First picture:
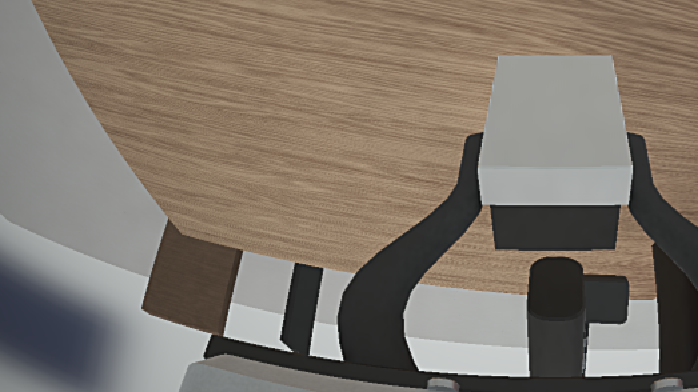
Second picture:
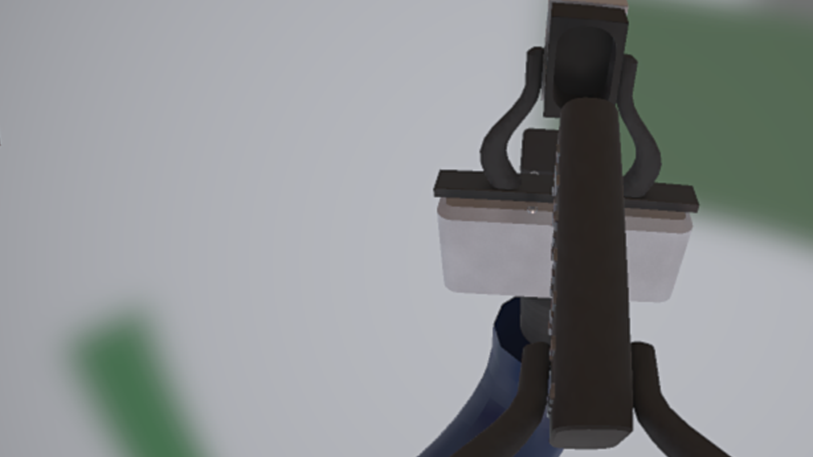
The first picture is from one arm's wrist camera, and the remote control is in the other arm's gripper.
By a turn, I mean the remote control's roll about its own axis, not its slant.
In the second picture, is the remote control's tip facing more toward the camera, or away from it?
away
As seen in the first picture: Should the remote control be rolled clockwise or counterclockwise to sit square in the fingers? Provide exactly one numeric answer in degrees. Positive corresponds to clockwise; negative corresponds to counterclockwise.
7
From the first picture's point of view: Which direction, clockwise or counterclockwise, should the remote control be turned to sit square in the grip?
clockwise
